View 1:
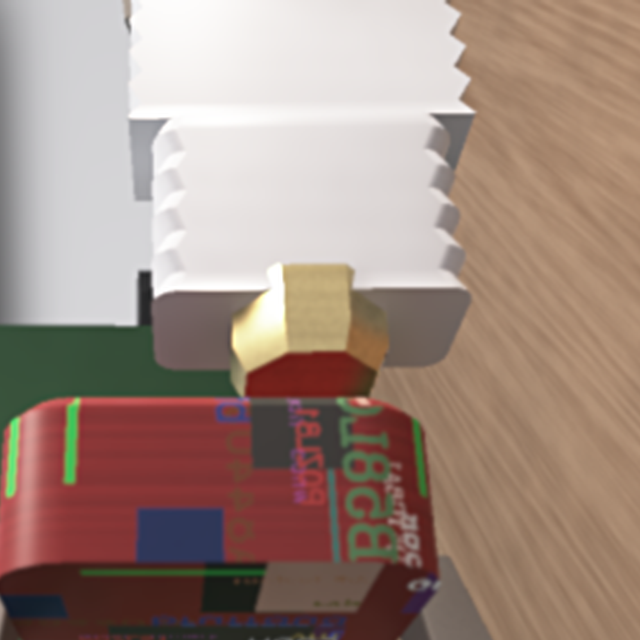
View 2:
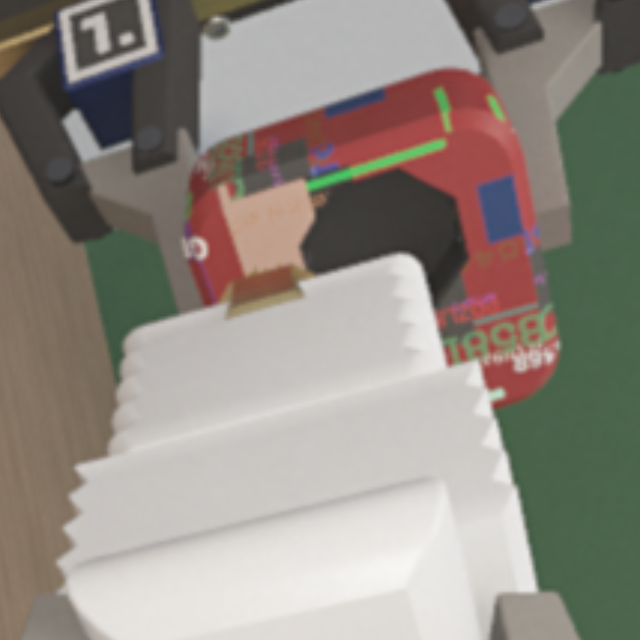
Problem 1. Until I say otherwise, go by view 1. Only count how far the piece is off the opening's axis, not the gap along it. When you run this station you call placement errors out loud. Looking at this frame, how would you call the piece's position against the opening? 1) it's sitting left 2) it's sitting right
2
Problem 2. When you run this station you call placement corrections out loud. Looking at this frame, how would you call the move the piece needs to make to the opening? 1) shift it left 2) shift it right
1
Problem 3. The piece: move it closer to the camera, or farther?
Closer
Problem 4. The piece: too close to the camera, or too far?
Too far
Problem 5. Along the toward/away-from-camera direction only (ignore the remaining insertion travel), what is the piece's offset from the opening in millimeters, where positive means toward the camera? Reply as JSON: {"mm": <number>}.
{"mm": -2.5}
